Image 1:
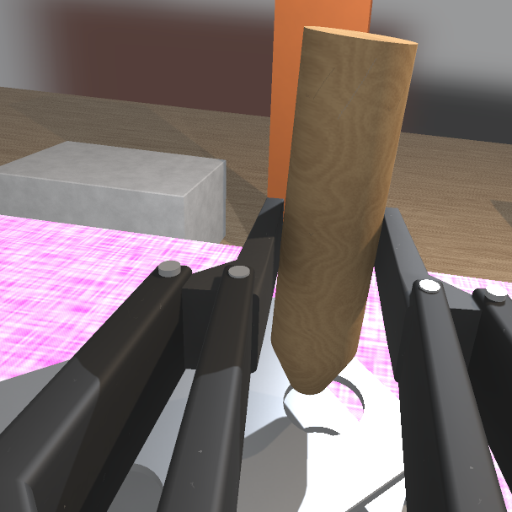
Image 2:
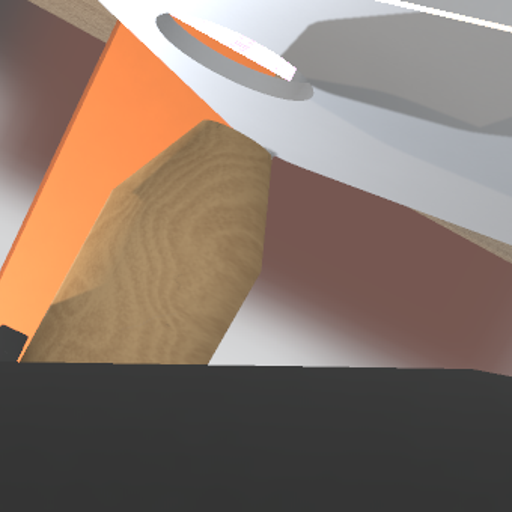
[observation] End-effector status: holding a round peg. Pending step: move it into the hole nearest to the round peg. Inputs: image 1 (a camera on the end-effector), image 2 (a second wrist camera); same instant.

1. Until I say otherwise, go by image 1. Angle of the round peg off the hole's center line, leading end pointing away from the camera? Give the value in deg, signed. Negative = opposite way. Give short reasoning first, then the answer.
If it were straight, the round peg would be seen about 47° from end-on
It's seen about 46° from end-on
Its back end leans 47 - 46 = 1° toward the camera, so its leading end points away from the camera
Answer: 1

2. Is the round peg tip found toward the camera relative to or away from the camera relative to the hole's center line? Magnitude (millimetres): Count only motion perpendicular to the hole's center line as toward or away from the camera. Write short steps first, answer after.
Image 1: leading end at [308, 379], hole at [324, 401]
Image 2: leading end at [236, 140], hole at [233, 59]
Let g be the gap along the axis, d the offset away from image 1's camera, and s the offset to the right in image 1
s ≈ -6.8 mm
In image 1 it looks 6.9 mm out along the axis: 0.71 g + 0.71 d + 0.02 s = 6.9
In image 2 it looks 12.1 mm out along the axis: 0.97 g + 0.24 d - 0.03 s = 12.1
Solving: g = 13.0 mm, d = -3.1 mm
Answer: toward, 3.1 mm

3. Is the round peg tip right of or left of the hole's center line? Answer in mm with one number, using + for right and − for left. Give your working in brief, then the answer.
Leading end at [308, 379], hole at [324, 401]
Gap along the axis ≈ 13.1 mm
Pushed straight in, it lands at [306, 406]
Its miss has a component of 17.4 px left
Scale that way ≈ 2.56 px/mm
Offset = 17.4 / 2.56 = 6.8 mm
Answer: -6.8

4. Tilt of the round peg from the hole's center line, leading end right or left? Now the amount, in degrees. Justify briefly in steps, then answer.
Leading end at [308, 379]
50 mm back along its center line: [325, 266]
If it were straight, that would be at [318, 263]
The difference has a component of 7.2 px right
At about 2.97 px/mm, that's 7.2 / 2.97 = 2.4 mm
Its back end leans asin(2.4 / 50) = 3° that way, so its leading end points left
Answer: left, 3°
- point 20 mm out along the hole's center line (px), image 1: [328, 361]
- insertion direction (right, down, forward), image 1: [-0.09, 0.93, 0.36]
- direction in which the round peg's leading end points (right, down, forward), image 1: [-0.14, 0.91, 0.38]
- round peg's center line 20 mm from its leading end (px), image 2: [183, 236]
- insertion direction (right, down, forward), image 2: [0.44, -0.89, -0.14]
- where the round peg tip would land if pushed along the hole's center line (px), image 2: [270, 73]

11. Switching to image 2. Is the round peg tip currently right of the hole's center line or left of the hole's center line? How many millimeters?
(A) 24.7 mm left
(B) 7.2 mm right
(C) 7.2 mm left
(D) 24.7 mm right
B

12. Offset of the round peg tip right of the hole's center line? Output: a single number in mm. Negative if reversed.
7.2
